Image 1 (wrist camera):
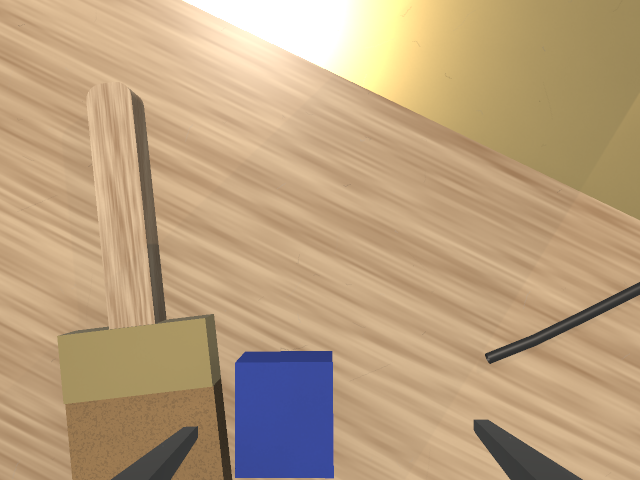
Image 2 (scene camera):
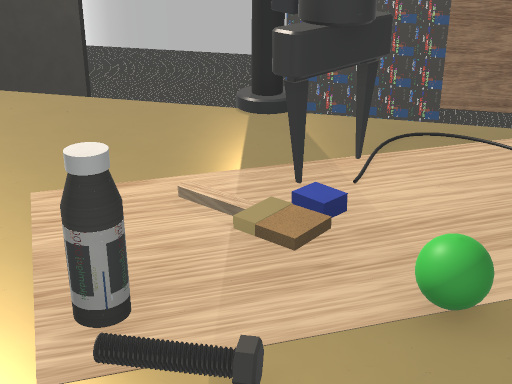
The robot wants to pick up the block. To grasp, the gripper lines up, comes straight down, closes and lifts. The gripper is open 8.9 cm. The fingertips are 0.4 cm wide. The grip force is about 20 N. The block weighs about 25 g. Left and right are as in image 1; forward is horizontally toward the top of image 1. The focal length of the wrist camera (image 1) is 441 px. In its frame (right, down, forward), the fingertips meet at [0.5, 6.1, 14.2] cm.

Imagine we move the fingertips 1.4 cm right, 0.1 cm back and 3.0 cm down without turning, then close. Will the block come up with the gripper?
No

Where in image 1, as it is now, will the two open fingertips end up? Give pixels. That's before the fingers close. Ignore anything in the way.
[256, 405] and [485, 399]

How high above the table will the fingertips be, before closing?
0.6 cm

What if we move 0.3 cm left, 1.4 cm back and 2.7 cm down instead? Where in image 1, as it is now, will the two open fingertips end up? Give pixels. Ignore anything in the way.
[210, 442] and [443, 437]

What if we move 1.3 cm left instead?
[159, 431] and [433, 424]

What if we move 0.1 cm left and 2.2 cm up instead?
[171, 463] and [497, 455]
